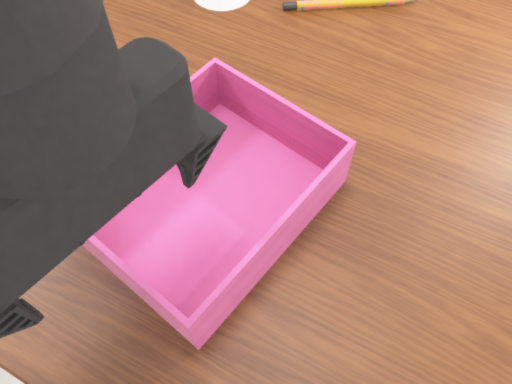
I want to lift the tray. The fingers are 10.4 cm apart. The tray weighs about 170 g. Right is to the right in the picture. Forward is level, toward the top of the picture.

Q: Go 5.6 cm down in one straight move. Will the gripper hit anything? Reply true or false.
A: false
